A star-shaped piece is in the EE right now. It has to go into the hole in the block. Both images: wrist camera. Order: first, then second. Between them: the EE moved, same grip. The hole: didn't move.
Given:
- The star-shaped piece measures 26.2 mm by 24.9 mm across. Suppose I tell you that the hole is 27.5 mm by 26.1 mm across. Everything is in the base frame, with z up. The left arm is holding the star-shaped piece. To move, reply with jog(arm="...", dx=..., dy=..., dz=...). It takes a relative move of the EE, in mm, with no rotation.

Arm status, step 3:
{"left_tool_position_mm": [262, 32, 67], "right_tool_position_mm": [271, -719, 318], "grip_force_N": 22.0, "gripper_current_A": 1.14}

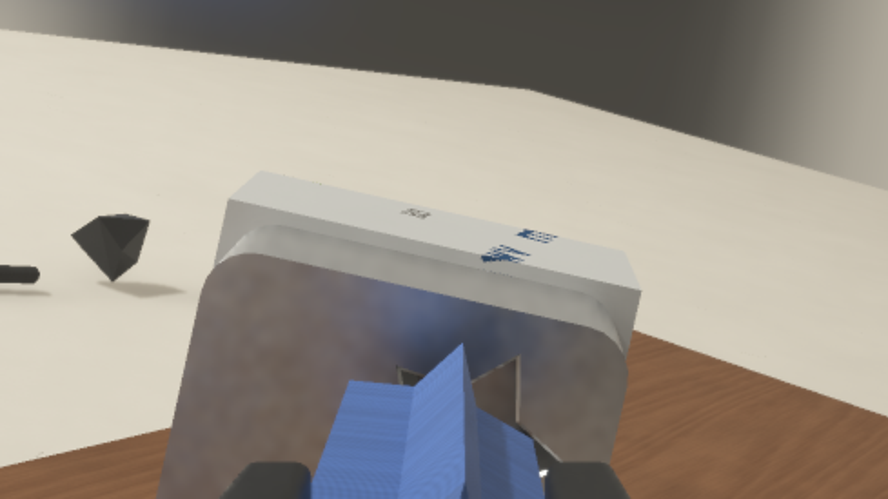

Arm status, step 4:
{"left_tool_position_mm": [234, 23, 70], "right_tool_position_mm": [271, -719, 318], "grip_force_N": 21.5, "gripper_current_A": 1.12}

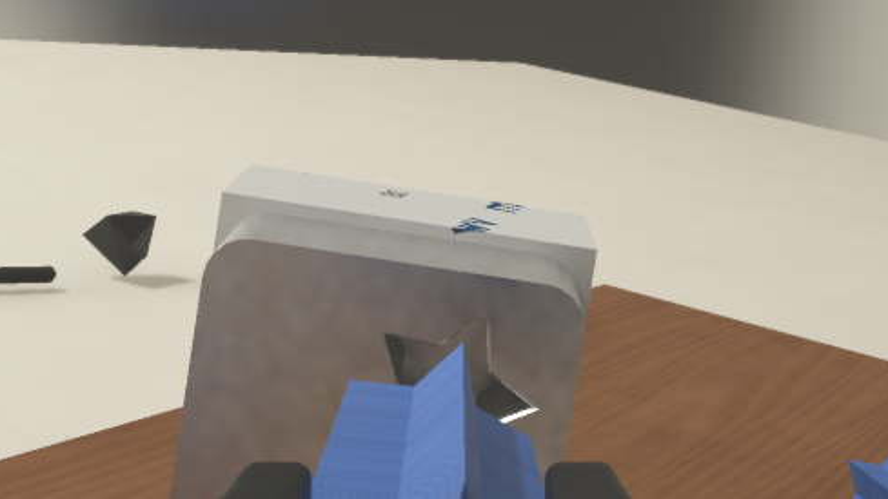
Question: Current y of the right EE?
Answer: -719

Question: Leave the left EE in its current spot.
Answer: jog(arm="left", dx=0, dy=0, dz=0)

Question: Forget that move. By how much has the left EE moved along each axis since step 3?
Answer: [-28, -9, 3]
